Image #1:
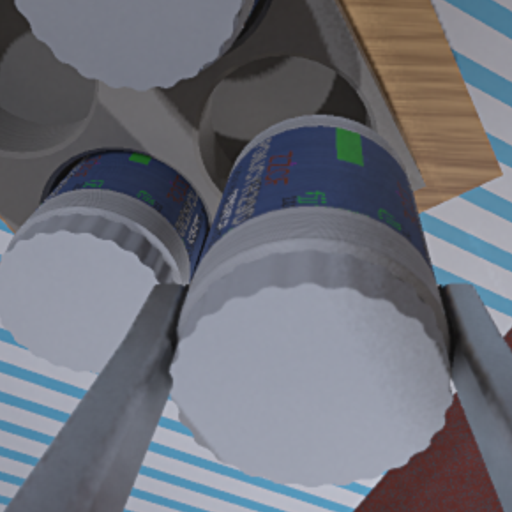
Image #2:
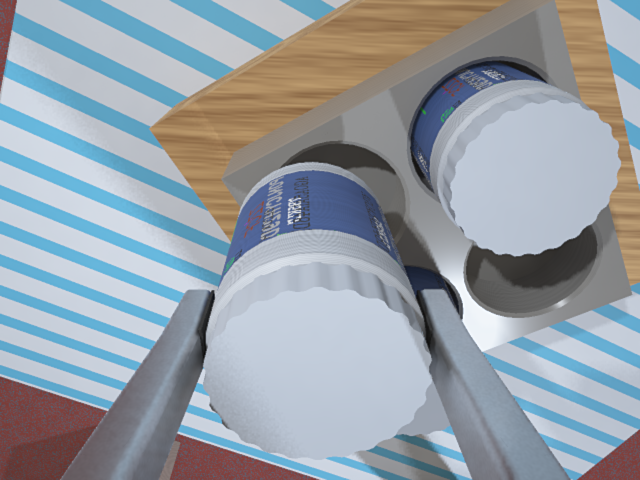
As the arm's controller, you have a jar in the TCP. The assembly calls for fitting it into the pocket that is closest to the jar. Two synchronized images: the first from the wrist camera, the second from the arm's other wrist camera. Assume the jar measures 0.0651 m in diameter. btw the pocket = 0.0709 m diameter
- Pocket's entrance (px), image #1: x=285, y=146
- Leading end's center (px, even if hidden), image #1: x=319, y=200
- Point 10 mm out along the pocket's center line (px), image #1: x=284, y=155
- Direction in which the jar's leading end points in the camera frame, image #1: [0.03, -0.51, 0.86]
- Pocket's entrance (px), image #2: x=337, y=211
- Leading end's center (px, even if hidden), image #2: x=311, y=231
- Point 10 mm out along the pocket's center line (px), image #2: x=338, y=220
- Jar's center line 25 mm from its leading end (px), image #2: x=312, y=259
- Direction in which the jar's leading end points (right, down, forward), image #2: [-0.03, -0.46, 0.89]
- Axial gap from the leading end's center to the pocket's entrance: 35.1 mm
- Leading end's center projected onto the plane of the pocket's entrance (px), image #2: x=311, y=199
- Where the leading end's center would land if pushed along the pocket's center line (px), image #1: x=318, y=161
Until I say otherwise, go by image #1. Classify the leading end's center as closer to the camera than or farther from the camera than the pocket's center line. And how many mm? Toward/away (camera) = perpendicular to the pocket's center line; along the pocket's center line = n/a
6.2 mm farther
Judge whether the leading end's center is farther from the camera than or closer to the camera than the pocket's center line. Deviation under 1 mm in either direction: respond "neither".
Farther
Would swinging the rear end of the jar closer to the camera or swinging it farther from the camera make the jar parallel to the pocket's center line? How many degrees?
1° closer
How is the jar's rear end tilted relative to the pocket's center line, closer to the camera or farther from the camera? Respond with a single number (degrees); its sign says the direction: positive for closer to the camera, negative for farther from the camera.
-1
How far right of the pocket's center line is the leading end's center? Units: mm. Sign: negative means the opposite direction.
13.7
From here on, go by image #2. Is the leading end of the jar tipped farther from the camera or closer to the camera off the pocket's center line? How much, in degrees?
1° farther
